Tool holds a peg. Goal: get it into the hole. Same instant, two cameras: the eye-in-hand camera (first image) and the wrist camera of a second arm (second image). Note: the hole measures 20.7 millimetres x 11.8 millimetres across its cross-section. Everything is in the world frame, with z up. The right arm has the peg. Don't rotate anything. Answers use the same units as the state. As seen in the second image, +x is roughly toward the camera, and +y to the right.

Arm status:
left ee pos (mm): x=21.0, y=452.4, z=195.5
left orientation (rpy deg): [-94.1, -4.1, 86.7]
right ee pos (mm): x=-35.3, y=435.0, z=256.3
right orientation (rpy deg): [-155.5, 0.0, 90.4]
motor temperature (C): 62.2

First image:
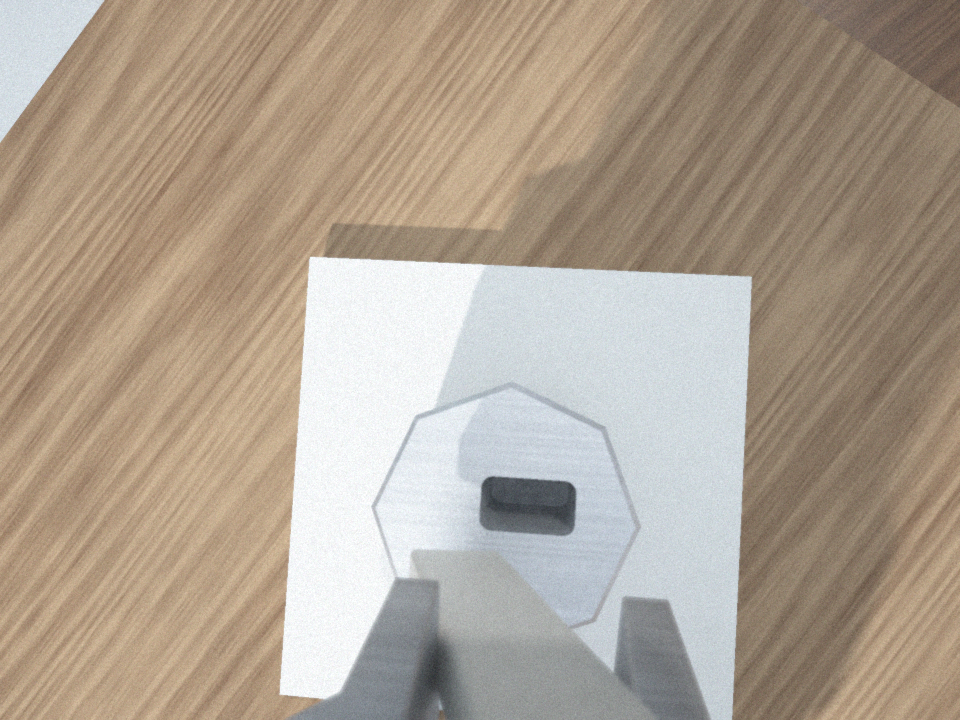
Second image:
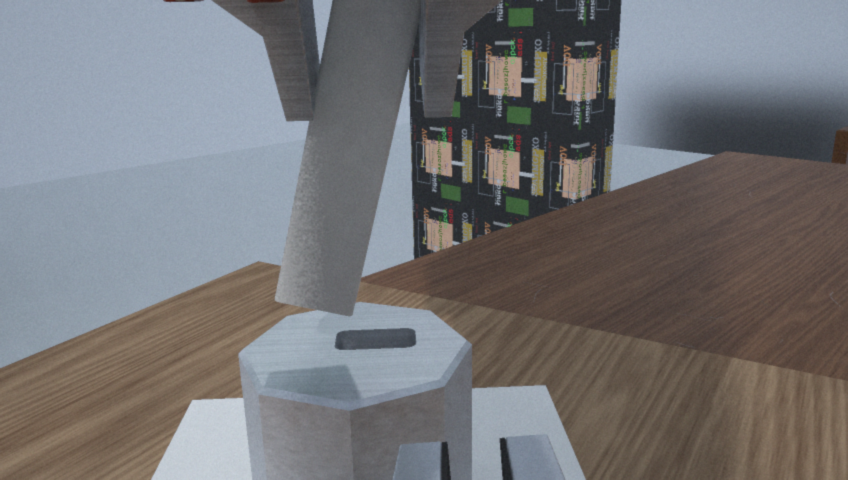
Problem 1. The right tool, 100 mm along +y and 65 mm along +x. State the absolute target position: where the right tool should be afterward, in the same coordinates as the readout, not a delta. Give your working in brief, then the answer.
Now at x=-35.3, y=435.0, z=256.3
Move by x=65.0, y=100.0, z=0.0
x: -35.3 + 65.0 = 29.7
y: 435.0 + 100.0 = 535.0
z: 256.3 + 0.0 = 256.3
Final answer: x=29.7, y=535.0, z=256.3
